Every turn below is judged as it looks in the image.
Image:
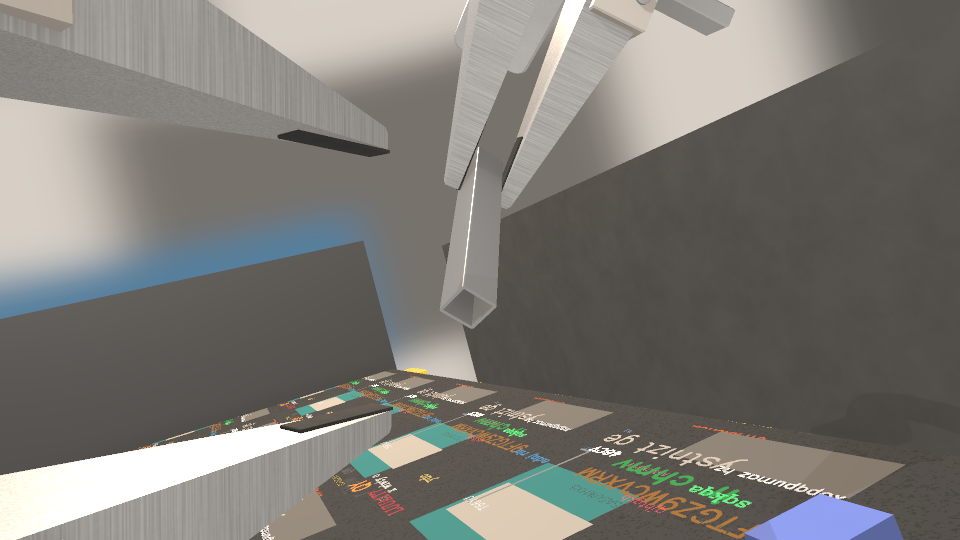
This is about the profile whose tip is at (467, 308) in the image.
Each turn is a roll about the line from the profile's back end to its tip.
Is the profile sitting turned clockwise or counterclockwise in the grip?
clockwise
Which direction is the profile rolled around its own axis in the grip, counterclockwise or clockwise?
clockwise
